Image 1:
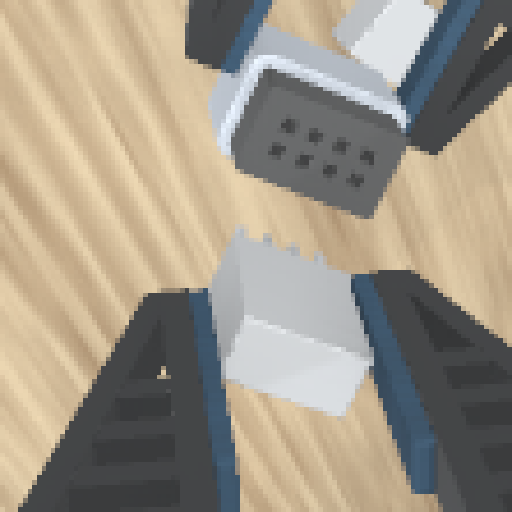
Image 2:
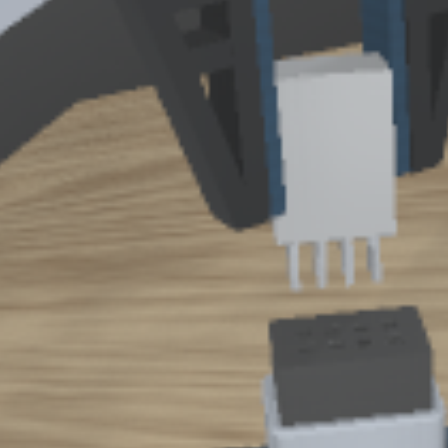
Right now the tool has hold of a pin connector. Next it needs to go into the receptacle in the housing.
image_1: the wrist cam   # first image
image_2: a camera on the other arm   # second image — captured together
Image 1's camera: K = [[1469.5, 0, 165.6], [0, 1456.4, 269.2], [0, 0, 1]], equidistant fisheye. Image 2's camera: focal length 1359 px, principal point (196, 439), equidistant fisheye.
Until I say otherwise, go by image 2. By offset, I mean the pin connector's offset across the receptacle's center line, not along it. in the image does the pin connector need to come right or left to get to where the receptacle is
right

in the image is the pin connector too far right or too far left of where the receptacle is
too far left

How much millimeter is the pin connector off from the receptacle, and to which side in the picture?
1 mm to the left

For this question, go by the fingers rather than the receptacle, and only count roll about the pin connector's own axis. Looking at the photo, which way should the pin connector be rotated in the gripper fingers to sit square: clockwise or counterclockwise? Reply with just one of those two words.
counterclockwise

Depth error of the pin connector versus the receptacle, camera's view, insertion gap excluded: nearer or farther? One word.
farther
